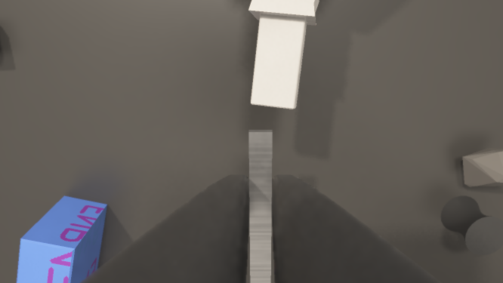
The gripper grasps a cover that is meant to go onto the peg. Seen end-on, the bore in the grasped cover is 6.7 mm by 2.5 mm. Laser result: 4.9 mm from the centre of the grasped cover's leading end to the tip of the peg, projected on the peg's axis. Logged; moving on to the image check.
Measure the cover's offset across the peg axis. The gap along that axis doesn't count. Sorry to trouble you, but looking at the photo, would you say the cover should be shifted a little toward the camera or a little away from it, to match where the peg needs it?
toward
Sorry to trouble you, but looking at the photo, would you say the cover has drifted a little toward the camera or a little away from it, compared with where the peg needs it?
away
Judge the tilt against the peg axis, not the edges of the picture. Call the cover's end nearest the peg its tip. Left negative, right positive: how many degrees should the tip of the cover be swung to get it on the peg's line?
6°
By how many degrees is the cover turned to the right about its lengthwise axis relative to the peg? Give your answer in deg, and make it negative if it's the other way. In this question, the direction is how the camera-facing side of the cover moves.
-9
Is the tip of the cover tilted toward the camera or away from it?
toward
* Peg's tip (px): [260, 130]
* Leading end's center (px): [273, 106]
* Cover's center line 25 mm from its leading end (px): [284, 14]
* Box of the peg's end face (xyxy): [248, 129, 272, 132]
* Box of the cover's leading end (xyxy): [250, 103, 296, 109]
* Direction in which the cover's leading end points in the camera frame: [-0.11, 0.98, 0.18]
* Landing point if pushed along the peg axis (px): [273, 123]
